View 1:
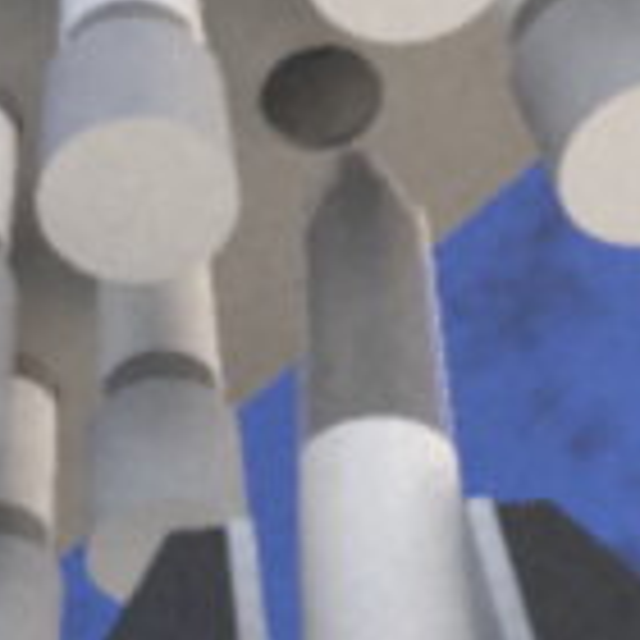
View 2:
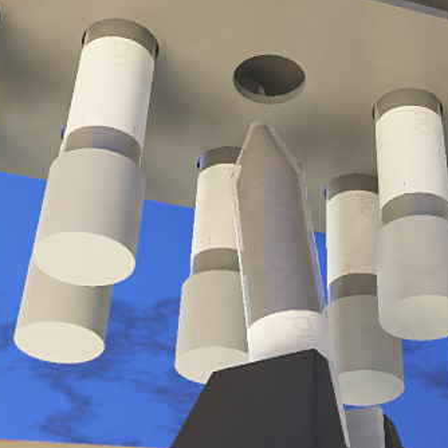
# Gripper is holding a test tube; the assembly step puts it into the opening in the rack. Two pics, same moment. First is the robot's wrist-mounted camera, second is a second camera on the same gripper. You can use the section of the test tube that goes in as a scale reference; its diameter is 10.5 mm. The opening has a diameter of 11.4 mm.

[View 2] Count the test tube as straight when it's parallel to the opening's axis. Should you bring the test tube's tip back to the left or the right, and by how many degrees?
The right, 8.2°

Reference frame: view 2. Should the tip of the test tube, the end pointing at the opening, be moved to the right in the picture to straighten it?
Yes

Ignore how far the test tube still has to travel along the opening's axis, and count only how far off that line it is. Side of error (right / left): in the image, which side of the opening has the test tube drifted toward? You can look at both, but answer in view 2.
Left

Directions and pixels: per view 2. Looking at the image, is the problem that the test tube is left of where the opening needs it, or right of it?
It's left of it.

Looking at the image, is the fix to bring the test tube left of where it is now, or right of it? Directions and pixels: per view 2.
The fix is to bring it right.

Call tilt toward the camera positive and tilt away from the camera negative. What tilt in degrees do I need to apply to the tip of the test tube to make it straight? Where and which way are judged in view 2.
-2.2°

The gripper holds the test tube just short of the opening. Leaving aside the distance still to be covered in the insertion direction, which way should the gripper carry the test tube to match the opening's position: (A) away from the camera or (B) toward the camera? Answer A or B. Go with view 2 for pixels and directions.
A
